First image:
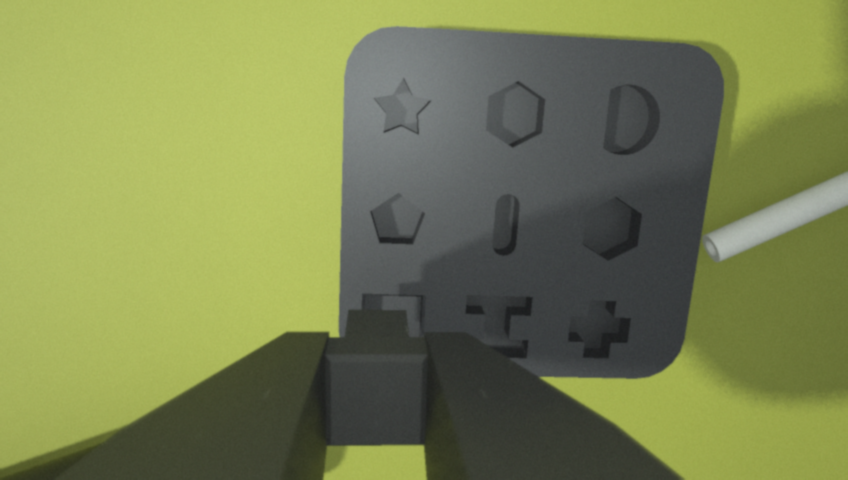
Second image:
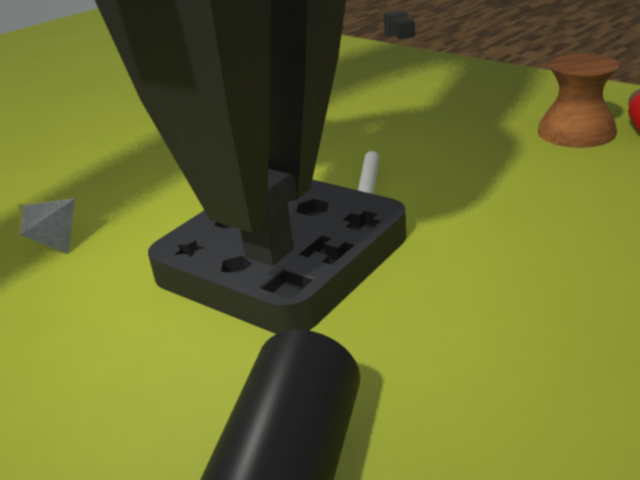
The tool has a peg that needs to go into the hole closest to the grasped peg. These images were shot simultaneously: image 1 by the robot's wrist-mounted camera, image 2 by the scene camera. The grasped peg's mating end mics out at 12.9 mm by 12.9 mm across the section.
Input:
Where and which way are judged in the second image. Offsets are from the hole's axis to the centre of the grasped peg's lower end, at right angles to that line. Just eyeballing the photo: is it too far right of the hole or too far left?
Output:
It's too far left.
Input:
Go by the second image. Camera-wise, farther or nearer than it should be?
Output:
Nearer
